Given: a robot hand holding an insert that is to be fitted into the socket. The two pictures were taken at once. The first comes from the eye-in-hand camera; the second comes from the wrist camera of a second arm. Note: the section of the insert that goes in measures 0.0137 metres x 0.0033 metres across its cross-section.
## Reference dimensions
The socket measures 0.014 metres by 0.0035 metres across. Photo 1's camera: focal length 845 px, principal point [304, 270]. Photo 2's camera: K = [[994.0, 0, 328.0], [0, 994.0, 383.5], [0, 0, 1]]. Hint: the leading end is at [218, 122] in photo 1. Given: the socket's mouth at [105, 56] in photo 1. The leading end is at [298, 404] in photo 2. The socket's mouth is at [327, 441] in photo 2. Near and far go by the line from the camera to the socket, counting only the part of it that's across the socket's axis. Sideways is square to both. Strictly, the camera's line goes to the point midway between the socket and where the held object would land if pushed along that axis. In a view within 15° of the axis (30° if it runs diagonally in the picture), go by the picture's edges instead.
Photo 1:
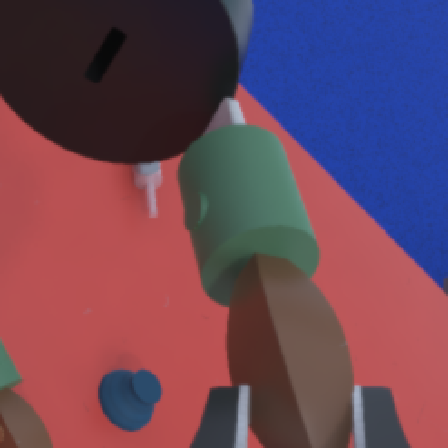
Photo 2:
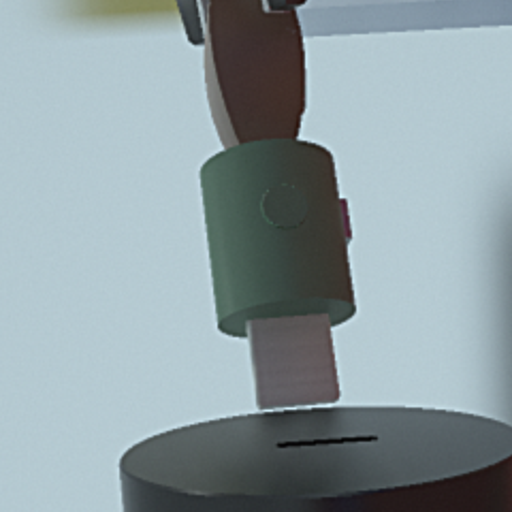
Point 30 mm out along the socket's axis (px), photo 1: [61, 134]
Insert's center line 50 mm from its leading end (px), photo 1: [272, 306]
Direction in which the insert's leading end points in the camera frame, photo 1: [-0.25, -0.75, 0.61]
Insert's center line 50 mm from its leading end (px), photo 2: [260, 122]
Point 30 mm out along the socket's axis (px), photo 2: [315, 218]
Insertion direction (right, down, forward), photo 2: [0.05, 0.99, 0.15]
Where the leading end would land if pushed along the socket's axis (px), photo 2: [299, 409]
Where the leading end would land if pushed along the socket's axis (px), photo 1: [218, 120]

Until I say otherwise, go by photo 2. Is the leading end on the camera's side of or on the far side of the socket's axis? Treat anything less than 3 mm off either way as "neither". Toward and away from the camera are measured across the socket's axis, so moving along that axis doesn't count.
Far side

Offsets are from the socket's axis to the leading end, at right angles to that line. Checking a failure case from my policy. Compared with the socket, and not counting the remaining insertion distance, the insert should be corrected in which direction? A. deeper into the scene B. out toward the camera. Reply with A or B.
B

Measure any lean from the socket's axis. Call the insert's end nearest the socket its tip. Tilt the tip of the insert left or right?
Left

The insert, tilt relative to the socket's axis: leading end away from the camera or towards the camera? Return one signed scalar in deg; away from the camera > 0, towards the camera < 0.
-21

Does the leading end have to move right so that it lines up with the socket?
Yes

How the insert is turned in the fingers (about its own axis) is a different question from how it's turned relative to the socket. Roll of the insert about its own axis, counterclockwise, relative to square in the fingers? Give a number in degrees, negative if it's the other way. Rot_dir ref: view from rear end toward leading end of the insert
-30

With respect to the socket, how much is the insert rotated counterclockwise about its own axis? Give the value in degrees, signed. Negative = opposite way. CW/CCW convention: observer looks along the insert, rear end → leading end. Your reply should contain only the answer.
6
